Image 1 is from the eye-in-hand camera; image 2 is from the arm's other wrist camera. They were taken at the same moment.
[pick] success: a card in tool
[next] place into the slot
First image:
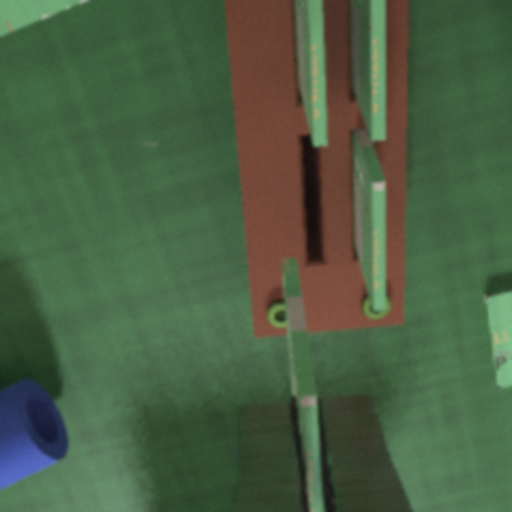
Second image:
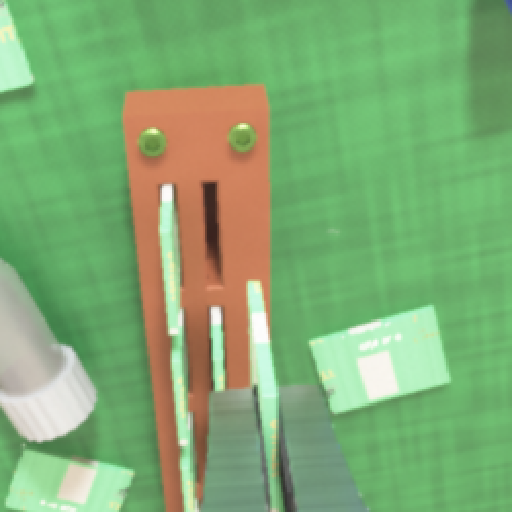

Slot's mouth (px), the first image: (313, 201)
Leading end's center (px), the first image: (293, 328)
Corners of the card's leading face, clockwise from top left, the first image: (281, 258), (296, 256), (305, 392), (291, 394)
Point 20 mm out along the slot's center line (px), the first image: (325, 256)
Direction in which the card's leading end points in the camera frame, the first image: [-0.03, -0.59, 0.81]
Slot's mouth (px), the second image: (212, 237)
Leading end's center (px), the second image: (255, 339)
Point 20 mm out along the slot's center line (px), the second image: (214, 284)
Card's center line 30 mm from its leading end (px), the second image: (270, 450)
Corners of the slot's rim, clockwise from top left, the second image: (201, 184), (216, 183), (221, 286), (207, 287)
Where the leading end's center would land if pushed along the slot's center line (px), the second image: (243, 234)
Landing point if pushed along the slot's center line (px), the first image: (275, 206)
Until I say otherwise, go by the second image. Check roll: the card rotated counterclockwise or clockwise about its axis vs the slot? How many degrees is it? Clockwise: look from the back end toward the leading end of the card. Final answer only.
Counterclockwise, 1°
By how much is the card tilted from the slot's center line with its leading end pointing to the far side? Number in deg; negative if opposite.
0
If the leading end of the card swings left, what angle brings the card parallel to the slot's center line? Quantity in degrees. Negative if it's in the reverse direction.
-1
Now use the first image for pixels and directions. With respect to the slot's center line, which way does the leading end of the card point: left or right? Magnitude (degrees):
Right, 1°
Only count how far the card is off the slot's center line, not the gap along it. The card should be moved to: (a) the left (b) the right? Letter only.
b
